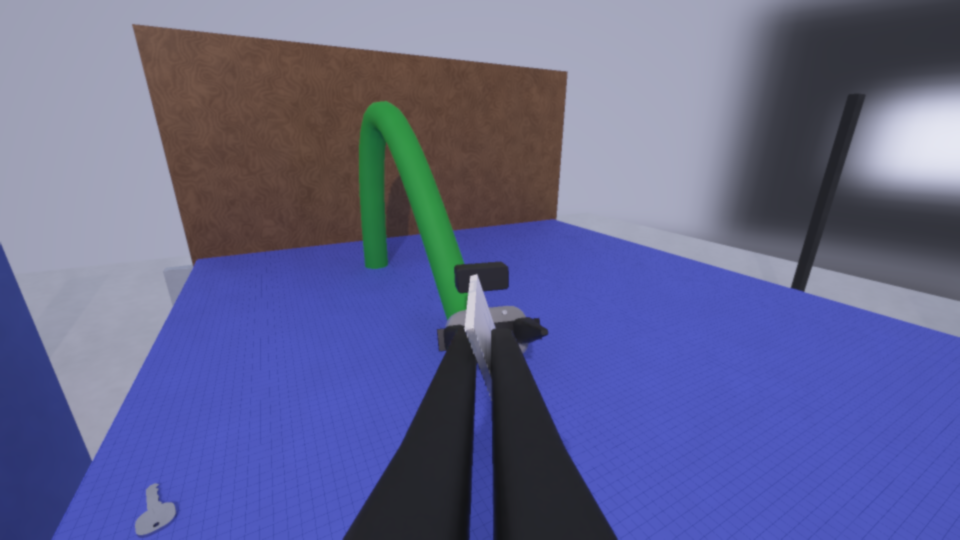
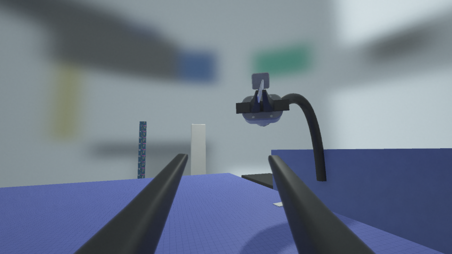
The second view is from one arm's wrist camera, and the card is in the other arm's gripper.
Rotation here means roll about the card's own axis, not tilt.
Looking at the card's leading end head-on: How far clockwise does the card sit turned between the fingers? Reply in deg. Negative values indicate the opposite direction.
18

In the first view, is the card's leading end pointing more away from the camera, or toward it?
away

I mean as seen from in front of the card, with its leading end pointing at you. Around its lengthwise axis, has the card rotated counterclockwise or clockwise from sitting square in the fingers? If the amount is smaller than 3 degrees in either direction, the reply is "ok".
clockwise
